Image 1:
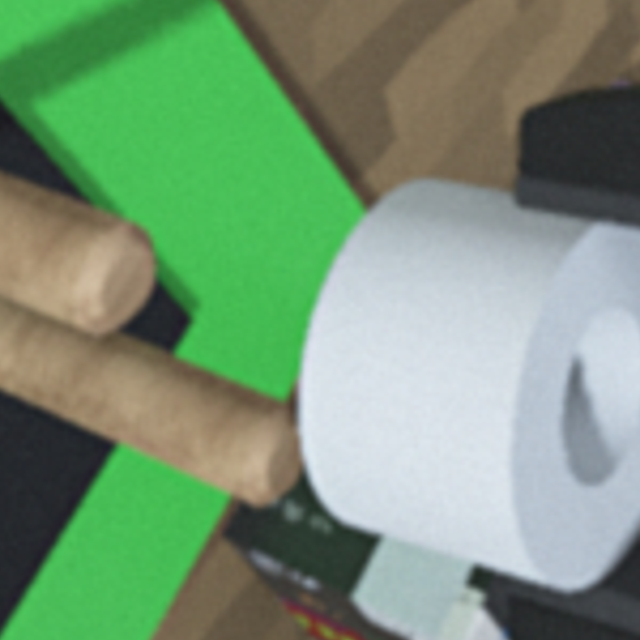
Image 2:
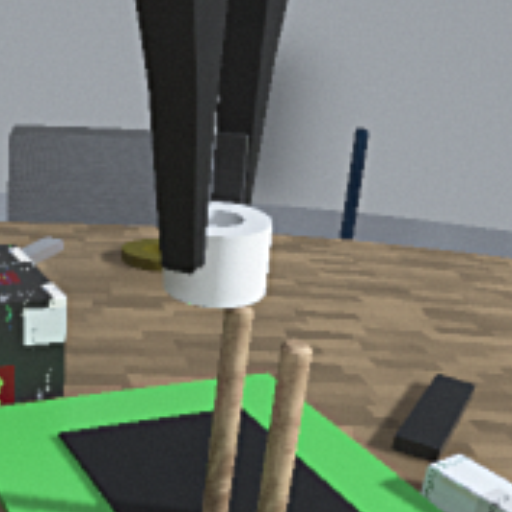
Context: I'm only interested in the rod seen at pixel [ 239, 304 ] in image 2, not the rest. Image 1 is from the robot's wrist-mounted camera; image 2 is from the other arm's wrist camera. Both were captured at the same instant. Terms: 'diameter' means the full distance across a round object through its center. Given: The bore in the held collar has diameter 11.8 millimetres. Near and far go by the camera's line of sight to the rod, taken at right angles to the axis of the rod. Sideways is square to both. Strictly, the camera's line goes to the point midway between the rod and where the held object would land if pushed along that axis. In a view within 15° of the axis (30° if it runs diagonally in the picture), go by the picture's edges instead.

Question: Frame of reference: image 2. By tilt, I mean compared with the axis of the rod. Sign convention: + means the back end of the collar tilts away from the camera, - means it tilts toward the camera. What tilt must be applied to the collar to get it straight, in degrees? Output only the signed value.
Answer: +6
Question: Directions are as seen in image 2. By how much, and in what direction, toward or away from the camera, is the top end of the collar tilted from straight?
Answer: 6° toward the camera
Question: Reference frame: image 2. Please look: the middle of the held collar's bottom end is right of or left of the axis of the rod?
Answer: left
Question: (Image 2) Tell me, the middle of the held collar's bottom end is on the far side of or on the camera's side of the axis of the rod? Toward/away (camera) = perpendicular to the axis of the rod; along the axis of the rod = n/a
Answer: camera's side
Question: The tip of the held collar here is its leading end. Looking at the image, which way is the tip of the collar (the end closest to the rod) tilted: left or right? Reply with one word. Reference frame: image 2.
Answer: right
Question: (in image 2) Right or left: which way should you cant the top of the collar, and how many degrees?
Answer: Right, 2 degrees
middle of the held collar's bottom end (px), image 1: (402, 347)
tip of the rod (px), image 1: (287, 460)
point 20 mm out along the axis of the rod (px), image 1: (508, 557)
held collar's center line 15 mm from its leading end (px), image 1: (571, 387)
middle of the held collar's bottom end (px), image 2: (213, 287)
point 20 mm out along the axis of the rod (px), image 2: (248, 228)
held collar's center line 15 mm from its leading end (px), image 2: (218, 229)
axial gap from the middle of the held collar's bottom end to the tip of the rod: 6.2 mm
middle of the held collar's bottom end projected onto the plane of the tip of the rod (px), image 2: (211, 311)
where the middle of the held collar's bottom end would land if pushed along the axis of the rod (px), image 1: (338, 322)
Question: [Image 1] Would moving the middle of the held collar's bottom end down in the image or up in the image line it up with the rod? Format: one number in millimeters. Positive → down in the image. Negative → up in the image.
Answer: 10.0
